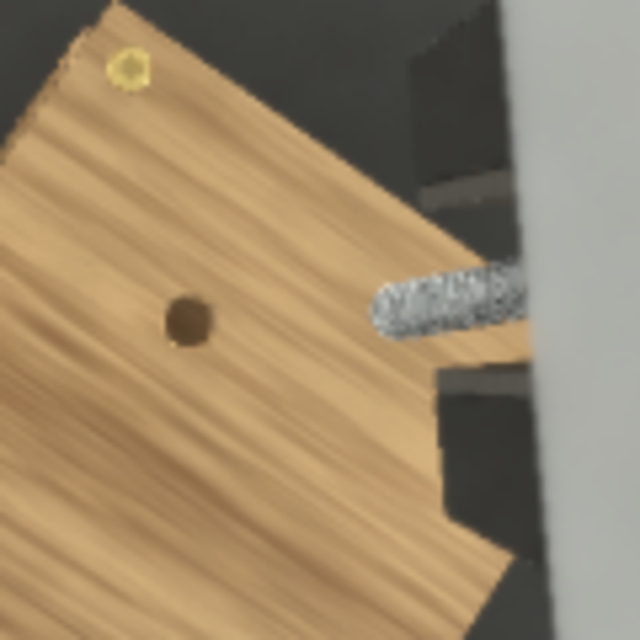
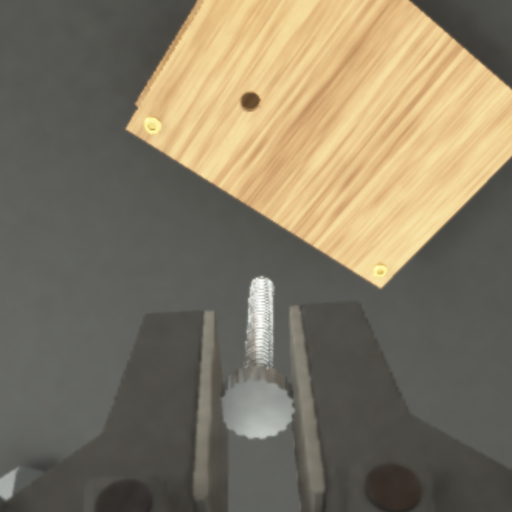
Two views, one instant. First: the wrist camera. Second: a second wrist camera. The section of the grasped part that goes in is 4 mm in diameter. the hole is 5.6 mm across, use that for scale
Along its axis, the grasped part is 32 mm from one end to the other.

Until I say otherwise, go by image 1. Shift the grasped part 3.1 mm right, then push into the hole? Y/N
No. Tilt the grasped part's rear end 6.0° left and 3.5° down in the image, pivoting on its tip. Then make that move, and slide it straight in.
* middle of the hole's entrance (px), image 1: (190, 322)
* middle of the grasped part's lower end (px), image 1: (394, 312)
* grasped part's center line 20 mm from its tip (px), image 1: (525, 288)
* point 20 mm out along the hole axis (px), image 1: (230, 320)
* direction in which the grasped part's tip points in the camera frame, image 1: [-0.27, 0.12, 0.96]
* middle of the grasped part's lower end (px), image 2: (261, 286)
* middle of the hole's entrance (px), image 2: (250, 102)
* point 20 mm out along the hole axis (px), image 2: (252, 128)
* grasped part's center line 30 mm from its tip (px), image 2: (257, 398)
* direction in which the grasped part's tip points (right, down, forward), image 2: [0.02, -0.49, 0.87]
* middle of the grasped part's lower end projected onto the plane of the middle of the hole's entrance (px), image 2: (250, 113)
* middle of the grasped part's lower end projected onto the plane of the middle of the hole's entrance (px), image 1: (161, 322)

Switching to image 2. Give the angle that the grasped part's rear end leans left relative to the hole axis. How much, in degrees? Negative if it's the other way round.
+3.0
